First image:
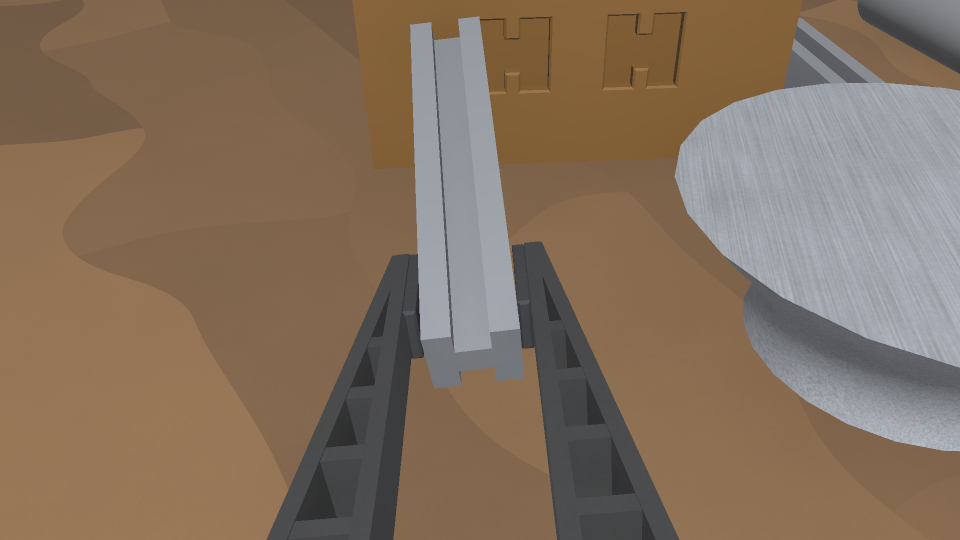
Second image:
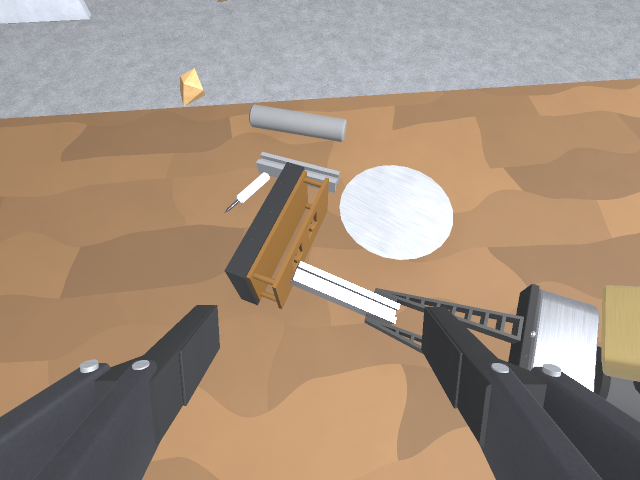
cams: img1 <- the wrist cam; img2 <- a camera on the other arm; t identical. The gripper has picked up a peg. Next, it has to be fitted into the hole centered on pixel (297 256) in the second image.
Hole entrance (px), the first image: (512, 57)
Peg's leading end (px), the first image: (448, 49)
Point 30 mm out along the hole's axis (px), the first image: (520, 106)
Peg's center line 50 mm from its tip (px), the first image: (461, 195)
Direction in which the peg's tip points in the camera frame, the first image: [-0.08, -0.78, 0.62]
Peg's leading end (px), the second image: (295, 272)
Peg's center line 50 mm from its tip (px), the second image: (350, 296)
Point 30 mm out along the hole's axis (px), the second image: (331, 268)
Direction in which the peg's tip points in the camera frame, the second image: [-0.91, -0.40, -0.09]
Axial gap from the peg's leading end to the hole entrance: 5 mm
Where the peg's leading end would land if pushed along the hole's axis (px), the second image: (289, 270)
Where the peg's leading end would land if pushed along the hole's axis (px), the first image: (448, 43)
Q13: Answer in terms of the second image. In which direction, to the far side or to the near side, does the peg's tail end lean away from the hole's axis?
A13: Far side
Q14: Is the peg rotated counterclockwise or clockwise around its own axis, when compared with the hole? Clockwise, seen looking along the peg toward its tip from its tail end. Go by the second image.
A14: Counterclockwise
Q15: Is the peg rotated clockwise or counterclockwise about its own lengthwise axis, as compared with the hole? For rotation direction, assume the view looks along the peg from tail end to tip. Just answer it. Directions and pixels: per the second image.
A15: Counterclockwise
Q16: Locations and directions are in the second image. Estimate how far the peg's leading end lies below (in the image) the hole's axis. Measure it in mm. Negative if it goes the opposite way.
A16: 13
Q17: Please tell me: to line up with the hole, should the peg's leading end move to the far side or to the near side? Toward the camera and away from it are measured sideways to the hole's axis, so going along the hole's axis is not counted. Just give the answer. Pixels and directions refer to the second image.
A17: Far side
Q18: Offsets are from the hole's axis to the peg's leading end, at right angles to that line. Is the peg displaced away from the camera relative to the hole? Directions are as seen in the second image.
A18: No
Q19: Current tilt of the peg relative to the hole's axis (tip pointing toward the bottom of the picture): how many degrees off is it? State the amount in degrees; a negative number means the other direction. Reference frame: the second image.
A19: -3.4
